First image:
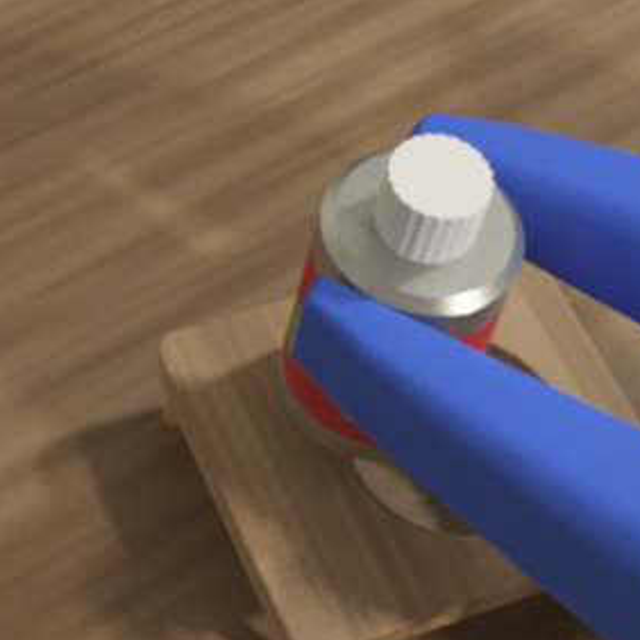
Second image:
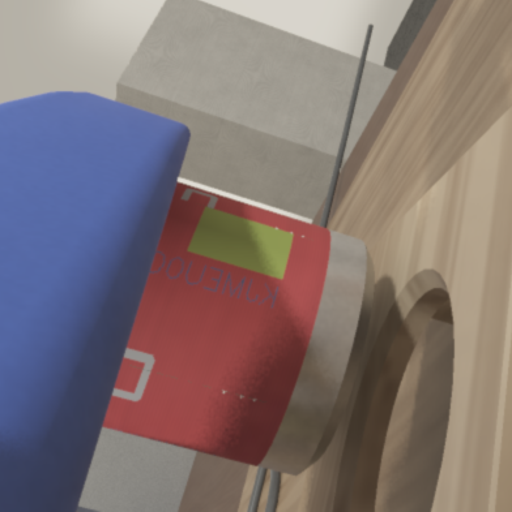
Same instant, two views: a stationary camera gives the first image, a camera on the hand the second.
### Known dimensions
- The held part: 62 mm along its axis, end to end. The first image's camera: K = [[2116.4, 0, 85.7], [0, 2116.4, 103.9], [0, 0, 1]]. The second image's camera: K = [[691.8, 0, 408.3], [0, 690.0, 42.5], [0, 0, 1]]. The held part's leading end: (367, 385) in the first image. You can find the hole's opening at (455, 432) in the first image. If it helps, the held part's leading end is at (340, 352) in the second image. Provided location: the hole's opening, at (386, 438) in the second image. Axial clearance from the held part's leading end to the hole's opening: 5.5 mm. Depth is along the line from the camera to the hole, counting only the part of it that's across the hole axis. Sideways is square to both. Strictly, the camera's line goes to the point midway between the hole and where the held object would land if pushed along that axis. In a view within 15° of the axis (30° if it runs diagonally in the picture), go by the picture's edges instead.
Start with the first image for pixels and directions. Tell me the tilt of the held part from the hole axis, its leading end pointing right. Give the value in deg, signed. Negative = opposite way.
0
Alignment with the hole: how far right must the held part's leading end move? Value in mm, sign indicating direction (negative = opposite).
17.0
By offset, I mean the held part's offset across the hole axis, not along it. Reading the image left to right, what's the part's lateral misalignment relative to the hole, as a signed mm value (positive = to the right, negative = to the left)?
-17.0 mm
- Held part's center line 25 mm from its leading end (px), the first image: (394, 307)
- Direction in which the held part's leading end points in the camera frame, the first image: [-0.08, 0.62, 0.78]
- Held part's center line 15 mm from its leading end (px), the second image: (242, 324)
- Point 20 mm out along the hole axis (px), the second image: (231, 396)
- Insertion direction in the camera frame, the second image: [0.93, 0.34, 0.16]
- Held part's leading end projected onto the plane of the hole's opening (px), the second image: (374, 362)
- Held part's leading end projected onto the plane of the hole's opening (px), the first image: (362, 401)
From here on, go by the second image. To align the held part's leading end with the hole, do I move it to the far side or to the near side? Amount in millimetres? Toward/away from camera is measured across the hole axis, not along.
14.8 mm to the near side
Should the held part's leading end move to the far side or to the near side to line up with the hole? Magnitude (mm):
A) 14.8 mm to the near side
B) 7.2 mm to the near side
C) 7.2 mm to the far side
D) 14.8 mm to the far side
A
